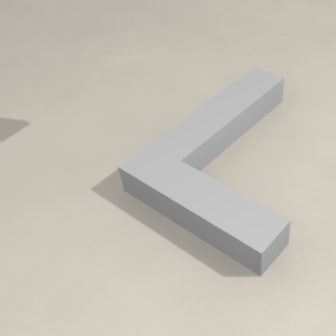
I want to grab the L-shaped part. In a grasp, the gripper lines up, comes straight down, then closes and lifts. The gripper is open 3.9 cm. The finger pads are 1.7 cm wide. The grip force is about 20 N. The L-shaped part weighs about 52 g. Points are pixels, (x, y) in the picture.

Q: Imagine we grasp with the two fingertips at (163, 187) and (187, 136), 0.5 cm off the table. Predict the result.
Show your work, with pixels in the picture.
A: Way in: a finger hits the L-shaped part at (203, 117).
Answer: A finger hits the L-shaped part on the way in.
